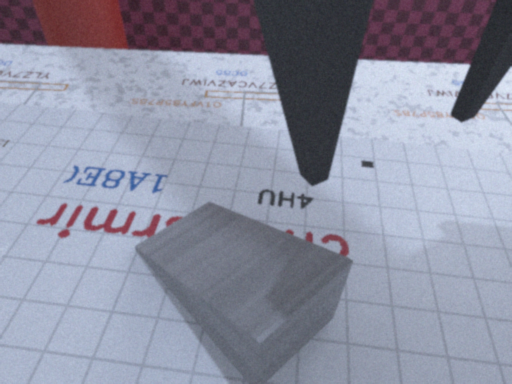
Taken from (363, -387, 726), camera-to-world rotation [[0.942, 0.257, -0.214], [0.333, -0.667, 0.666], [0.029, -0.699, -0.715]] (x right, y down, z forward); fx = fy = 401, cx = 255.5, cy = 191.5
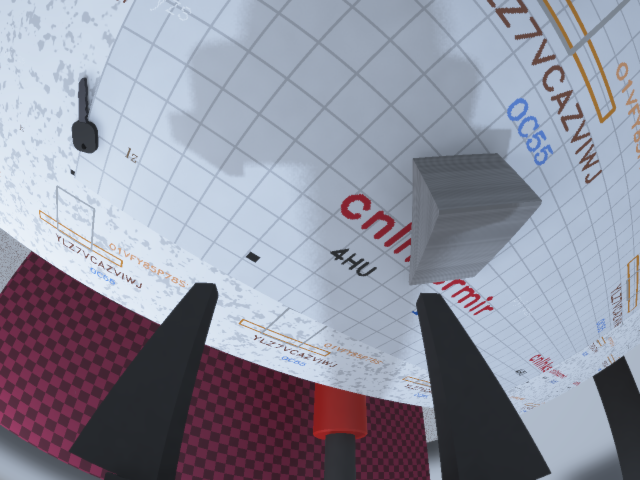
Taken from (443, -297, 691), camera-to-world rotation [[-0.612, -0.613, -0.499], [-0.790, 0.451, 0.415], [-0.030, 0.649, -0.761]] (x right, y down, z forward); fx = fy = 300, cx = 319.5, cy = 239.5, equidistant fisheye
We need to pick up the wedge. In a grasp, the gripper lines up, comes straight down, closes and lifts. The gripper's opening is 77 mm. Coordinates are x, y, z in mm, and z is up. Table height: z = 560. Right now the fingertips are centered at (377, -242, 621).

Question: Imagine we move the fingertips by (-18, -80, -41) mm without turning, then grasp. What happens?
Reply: It slips out as the fingers close.
